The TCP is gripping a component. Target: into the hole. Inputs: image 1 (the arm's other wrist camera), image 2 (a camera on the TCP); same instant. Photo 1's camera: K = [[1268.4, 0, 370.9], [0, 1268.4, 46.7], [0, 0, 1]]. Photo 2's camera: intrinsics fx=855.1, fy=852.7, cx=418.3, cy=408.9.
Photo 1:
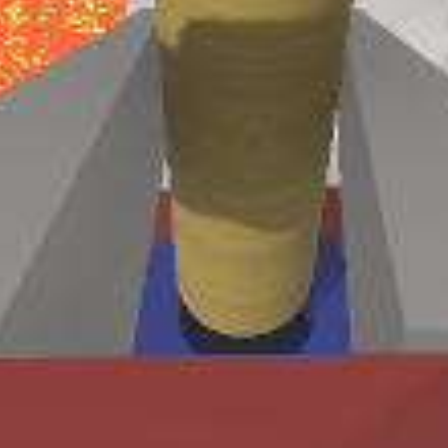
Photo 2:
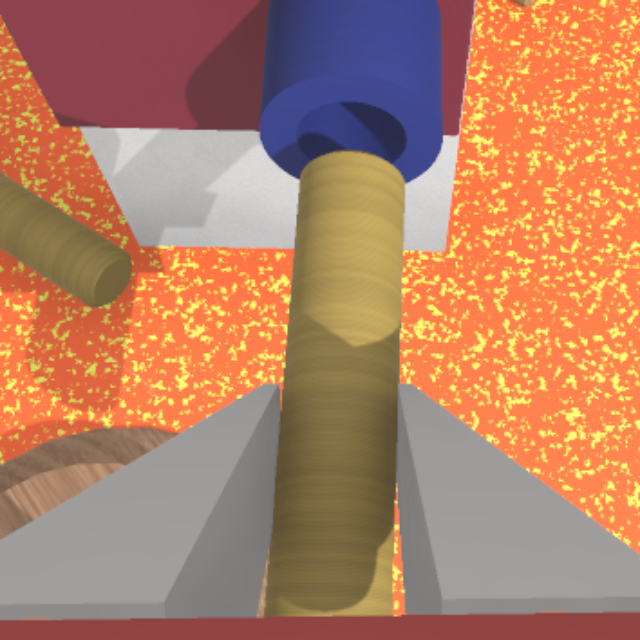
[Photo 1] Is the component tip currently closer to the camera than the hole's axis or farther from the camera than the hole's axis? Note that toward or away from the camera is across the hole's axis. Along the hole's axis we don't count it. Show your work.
Photo 1: tip at (244,276), hole at (247,307)
Photo 2: tip at (353,175), hole at (351,139)
Let g be the gap along the axis, d the offset away from photo 1's camera, and s the offset to the right in photo 1
s ≈ -0.4 mm
In photo 1 it looks 4.5 mm out along the axis: 0.36 g + 0.93 d = 4.5
In photo 2 it looks 6.6 mm out along the axis: 0.79 g + 0.61 d + 0.04 s = 6.6
Solving: g = 6.6 mm, d = 2.3 mm
=> farther
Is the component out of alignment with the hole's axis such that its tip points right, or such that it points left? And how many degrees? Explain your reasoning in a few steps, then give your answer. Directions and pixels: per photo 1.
Tip at (244,276)
50 mm back along its center line: (250,106)
If it were straight, that would be at (241,106)
The difference has a component of 9.4 px right
At about 8.78 px/mm, that's 9.4 / 8.78 = 1.1 mm
Its rear end leans asin(1.1 / 50) = 1° that way, so its tip points left
=> 1° left
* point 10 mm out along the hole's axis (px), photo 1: (247,281)
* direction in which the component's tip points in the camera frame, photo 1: [-0.10, 0.54, 0.84]
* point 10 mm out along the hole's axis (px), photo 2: (350,184)
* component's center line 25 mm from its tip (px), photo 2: (346,293)
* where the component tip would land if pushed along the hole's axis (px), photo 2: (354,147)
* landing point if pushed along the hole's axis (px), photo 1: (245,293)
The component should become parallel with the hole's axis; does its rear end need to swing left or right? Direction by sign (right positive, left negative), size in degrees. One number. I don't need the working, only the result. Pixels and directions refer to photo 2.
1
